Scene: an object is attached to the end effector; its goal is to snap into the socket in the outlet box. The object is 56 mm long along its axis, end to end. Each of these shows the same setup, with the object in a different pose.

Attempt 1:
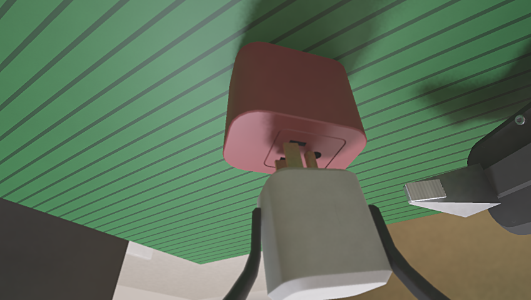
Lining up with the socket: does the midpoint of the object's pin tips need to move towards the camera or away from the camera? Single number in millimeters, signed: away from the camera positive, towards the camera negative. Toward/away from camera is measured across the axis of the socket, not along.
+3.9
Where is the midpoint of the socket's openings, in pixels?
(303, 153)
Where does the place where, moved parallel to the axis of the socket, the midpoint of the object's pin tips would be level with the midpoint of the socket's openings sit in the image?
(296, 149)
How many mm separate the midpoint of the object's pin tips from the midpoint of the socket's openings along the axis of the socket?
2.0 mm

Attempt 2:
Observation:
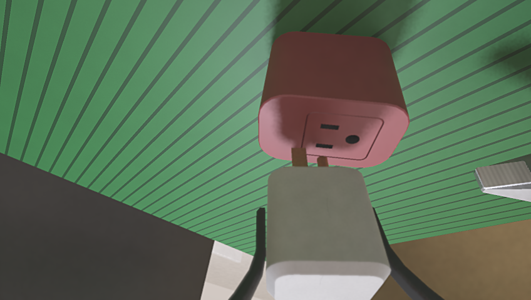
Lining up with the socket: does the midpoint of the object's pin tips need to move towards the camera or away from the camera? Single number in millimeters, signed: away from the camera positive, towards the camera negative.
-7.4
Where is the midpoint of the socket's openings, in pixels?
(338, 138)
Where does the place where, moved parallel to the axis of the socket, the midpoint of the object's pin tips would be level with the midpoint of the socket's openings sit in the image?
(309, 149)
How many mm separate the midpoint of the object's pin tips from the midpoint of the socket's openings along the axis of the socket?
5.4 mm

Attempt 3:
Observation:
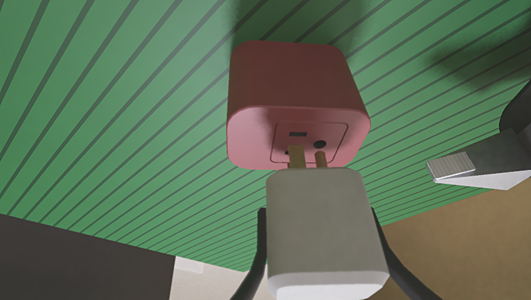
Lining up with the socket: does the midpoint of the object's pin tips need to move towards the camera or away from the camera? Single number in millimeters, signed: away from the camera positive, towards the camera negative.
-2.5
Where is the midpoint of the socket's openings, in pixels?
(306, 144)
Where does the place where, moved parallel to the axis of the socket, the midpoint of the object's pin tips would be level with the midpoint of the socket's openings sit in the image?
(305, 148)
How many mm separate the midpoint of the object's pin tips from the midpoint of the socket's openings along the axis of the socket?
3.2 mm

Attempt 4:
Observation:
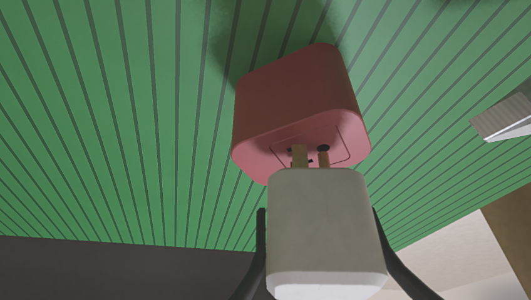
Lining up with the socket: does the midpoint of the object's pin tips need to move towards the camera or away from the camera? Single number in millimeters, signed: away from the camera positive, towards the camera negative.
+2.4
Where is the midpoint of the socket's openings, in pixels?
(310, 152)
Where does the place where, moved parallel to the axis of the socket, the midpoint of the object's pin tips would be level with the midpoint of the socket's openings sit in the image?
(308, 149)
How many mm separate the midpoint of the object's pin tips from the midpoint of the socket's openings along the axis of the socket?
2.5 mm

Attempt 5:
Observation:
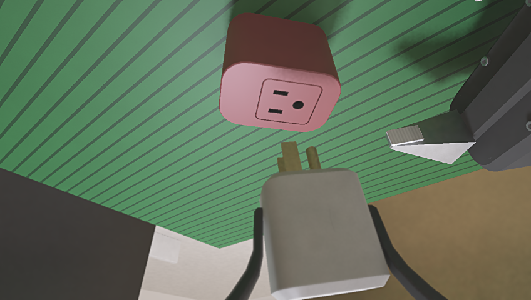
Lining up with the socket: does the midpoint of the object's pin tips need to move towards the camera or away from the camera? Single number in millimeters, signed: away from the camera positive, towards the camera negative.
+4.8
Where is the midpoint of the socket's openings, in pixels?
(287, 103)
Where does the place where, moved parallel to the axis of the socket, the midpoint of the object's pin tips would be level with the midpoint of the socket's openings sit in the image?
(291, 96)
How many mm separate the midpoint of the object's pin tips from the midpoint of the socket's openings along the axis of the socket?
35.0 mm
